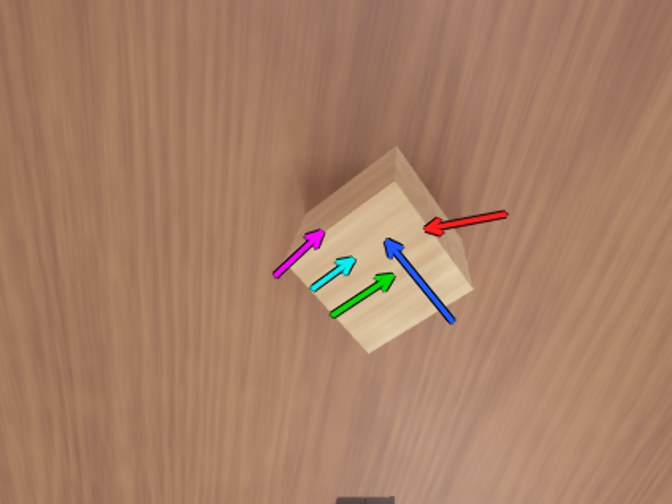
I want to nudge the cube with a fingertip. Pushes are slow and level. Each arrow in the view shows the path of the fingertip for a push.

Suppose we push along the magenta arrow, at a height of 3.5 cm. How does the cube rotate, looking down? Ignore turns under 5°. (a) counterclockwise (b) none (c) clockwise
c
